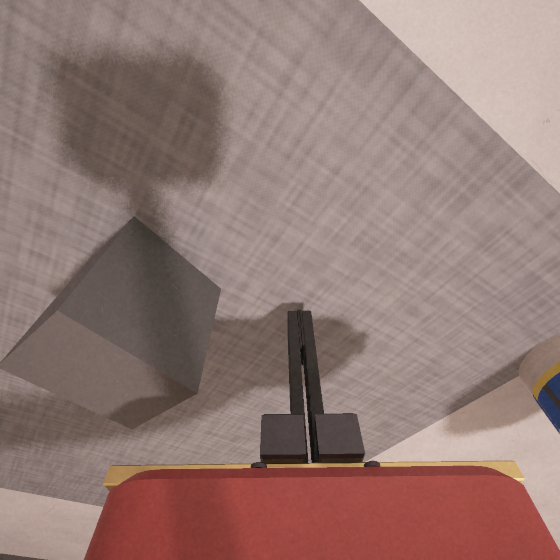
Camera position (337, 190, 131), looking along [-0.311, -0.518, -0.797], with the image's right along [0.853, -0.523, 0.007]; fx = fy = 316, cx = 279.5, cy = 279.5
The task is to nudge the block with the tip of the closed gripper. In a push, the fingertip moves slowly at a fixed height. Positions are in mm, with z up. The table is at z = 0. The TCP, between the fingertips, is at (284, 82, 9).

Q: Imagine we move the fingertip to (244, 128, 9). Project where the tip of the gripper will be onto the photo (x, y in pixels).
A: (184, 295)

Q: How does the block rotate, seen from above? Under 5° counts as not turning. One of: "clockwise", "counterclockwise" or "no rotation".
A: no rotation

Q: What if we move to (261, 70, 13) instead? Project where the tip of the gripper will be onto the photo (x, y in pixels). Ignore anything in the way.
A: (274, 353)
